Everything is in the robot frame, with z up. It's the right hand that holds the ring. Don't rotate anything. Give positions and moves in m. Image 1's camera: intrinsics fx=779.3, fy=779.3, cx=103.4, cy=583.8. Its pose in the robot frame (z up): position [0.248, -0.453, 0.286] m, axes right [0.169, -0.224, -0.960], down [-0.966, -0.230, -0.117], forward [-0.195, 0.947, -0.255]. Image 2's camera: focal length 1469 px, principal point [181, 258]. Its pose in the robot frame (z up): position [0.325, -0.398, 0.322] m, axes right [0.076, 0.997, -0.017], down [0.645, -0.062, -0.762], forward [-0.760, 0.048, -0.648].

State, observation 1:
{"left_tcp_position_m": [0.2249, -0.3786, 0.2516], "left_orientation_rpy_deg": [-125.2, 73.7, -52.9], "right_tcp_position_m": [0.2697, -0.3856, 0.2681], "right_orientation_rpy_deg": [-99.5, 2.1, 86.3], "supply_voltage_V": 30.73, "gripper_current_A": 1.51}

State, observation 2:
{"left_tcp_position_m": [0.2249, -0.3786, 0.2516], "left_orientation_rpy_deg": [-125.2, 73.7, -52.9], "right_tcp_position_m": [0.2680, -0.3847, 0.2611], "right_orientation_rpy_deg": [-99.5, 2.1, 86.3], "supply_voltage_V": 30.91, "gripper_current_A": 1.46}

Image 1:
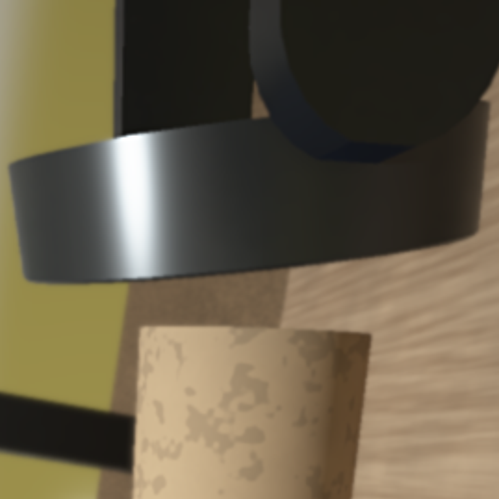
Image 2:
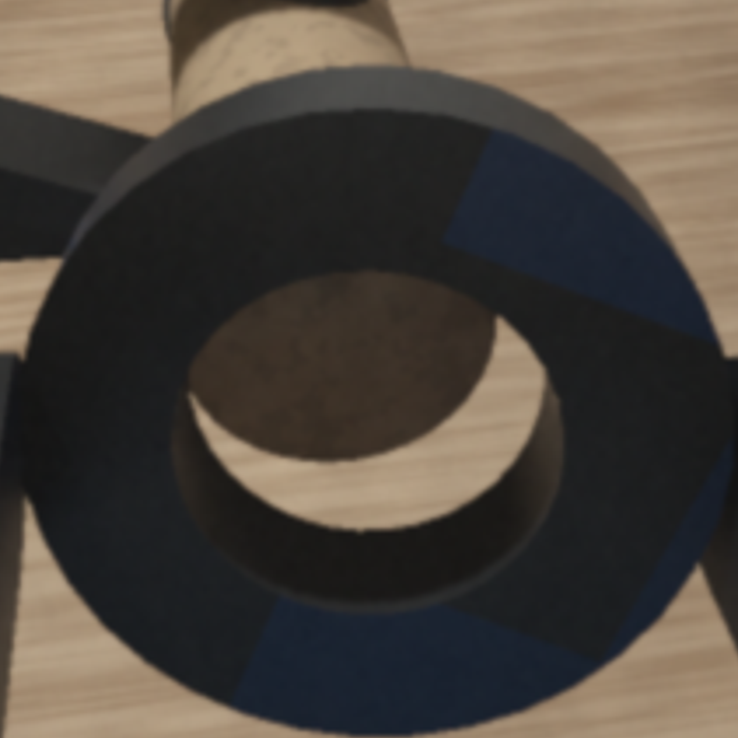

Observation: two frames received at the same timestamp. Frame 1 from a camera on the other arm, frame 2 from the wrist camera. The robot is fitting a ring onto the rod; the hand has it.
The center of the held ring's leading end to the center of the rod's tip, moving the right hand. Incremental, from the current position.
[-0.0061, -0.0005, -0.0025]
